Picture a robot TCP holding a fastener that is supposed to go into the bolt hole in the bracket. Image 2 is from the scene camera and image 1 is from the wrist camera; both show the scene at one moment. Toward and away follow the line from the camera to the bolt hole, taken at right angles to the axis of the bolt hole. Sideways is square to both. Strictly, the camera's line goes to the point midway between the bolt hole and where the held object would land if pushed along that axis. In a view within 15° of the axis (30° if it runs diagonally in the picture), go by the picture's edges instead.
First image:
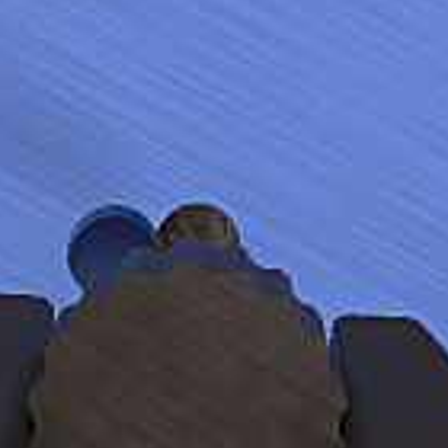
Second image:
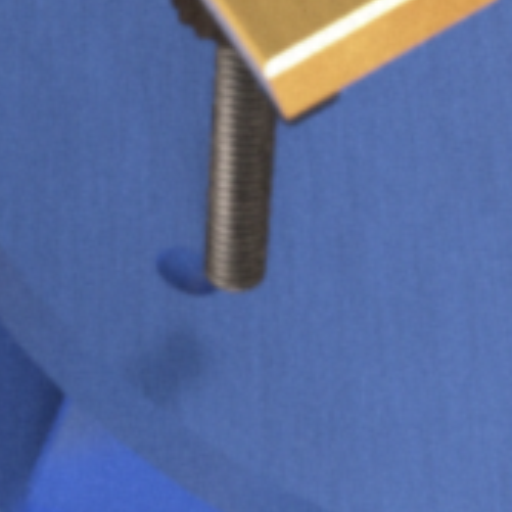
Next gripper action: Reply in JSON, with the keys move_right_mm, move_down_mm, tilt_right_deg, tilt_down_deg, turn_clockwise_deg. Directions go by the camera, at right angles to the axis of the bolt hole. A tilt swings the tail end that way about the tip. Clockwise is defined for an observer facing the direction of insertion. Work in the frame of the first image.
{"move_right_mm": -5.6, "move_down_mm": 0.0, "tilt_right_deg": 3, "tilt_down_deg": -17, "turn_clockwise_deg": 0}
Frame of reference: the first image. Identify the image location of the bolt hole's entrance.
(113, 252)
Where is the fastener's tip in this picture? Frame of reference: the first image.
(197, 245)
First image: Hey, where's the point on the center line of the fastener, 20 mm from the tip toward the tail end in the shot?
(193, 315)
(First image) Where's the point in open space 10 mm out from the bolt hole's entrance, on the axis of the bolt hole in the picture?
(114, 236)
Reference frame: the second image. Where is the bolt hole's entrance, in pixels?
(188, 271)
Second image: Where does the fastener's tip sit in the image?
(234, 271)
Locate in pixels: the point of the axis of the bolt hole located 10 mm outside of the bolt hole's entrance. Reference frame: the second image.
(222, 196)
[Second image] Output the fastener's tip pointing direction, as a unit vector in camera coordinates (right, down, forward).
[0.09, 0.76, 0.65]
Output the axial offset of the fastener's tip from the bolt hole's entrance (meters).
0.0055
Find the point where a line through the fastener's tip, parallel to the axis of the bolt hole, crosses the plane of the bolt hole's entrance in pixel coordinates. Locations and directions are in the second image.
(215, 312)
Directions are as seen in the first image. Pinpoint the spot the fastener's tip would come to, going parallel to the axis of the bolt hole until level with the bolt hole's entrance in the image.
(193, 253)
